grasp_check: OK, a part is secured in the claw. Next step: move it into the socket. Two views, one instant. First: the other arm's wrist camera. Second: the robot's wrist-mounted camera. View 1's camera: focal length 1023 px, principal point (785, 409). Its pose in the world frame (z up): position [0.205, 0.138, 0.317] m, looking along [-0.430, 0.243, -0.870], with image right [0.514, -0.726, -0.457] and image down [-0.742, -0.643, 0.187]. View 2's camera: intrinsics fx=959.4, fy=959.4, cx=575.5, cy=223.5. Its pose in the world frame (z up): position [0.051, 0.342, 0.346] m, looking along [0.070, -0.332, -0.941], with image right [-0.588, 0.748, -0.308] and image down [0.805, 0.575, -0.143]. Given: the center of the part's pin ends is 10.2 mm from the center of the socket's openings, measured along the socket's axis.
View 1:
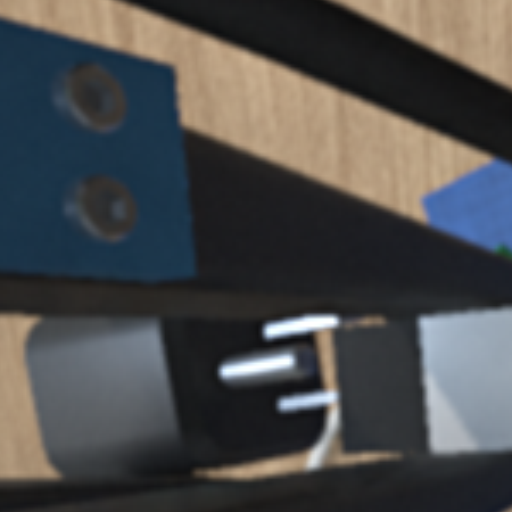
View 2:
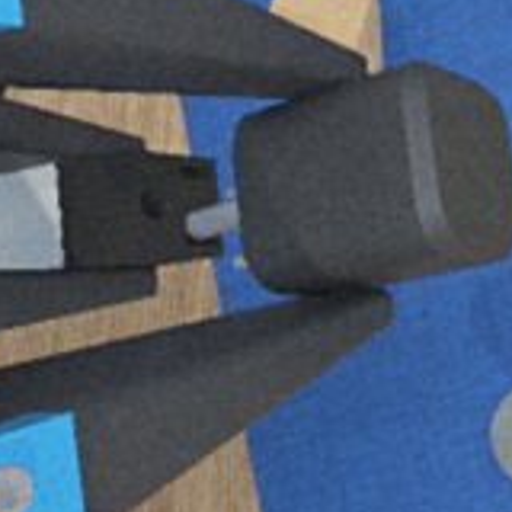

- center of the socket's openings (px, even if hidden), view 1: (390, 387)
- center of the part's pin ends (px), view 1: (335, 357)
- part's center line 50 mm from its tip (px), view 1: (126, 393)
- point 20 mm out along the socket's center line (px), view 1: (299, 394)
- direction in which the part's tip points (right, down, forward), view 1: [0.92, -0.11, -0.37]
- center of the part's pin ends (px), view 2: (220, 228)
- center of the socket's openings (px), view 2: (178, 205)
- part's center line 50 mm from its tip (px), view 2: (457, 166)
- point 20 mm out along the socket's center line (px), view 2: (264, 189)
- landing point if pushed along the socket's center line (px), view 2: (176, 235)
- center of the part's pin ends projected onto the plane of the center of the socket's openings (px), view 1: (382, 353)

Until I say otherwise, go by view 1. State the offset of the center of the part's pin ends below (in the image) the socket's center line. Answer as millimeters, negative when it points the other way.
-6

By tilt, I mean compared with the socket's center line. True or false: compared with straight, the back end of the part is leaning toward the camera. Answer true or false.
true

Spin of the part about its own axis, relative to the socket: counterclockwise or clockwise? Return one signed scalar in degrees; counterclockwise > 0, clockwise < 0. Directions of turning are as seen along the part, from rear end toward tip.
-3

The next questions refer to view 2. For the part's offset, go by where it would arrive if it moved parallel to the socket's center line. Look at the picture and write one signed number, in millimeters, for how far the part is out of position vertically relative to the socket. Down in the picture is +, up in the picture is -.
+5 mm

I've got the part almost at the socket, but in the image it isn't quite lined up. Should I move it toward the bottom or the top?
top

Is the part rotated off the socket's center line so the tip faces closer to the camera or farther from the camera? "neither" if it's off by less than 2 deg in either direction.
neither
